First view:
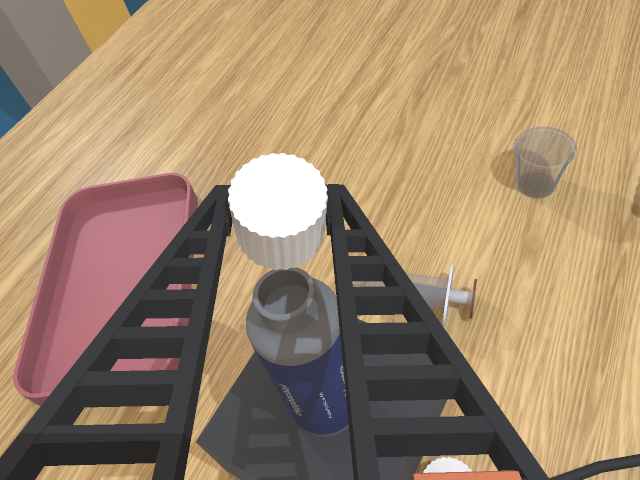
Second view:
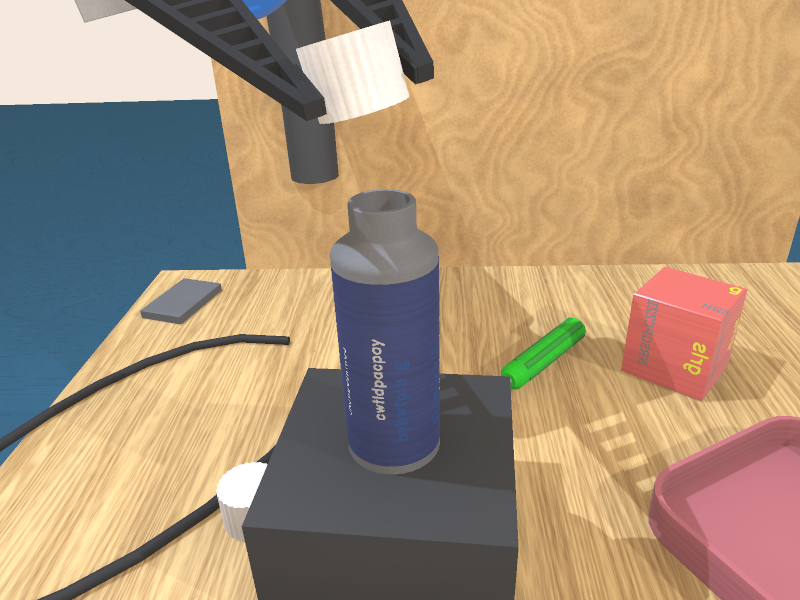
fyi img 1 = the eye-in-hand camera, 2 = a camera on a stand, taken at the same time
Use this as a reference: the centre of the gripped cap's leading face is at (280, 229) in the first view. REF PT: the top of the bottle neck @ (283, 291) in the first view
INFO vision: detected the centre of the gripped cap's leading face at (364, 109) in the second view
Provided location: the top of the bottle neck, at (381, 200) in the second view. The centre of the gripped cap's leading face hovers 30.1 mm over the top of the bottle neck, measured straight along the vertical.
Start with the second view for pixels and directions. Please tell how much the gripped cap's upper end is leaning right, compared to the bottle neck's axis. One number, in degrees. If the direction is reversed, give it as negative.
-13
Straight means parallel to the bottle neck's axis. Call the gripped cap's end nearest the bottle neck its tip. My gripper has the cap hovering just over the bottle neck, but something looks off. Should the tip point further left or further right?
Further left.
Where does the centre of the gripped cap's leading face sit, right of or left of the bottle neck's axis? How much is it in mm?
Left, 3.8 mm
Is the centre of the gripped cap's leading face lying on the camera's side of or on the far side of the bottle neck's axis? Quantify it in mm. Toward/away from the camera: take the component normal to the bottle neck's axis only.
Camera's side, 5.0 mm
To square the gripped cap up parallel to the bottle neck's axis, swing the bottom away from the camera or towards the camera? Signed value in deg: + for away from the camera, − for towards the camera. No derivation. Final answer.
6
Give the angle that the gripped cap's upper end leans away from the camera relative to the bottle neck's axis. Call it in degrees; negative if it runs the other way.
6
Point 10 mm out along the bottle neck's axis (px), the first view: (277, 275)
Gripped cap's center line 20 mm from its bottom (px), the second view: (343, 38)
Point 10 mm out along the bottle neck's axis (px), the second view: (380, 170)
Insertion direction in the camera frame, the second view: [0.04, 0.87, 0.49]
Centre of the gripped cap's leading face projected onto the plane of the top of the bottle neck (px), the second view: (370, 206)
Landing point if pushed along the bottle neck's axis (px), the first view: (298, 282)
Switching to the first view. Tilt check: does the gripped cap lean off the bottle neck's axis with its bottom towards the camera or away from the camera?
Away
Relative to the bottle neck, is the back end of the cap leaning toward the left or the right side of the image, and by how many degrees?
Toward the right side, 7 degrees
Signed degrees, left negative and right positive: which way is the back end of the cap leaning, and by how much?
+7°
